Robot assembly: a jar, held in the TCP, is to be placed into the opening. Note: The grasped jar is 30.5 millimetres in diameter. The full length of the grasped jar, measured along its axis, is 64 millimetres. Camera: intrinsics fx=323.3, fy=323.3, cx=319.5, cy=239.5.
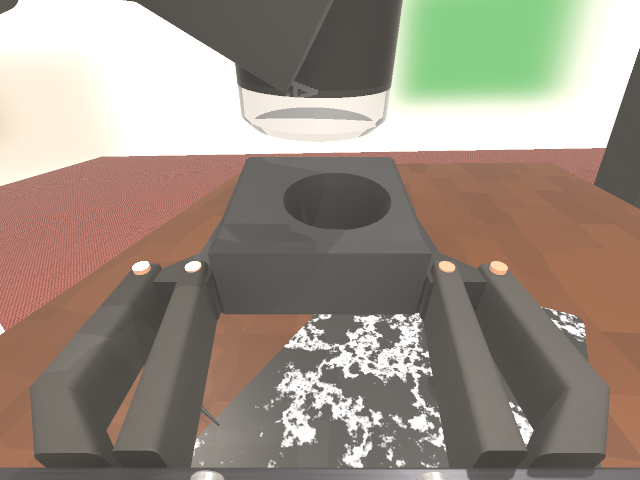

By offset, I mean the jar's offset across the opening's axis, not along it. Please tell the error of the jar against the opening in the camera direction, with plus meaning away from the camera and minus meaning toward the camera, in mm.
-20.9 mm
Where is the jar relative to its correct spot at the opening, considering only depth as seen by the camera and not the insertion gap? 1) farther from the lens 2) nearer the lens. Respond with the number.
2
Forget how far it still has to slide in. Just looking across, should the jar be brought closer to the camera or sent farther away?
farther away
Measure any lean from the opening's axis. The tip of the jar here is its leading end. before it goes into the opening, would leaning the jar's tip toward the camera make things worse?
yes
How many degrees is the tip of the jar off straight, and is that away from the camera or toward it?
4°, toward the camera
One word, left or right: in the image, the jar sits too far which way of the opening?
left
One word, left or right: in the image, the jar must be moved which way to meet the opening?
right
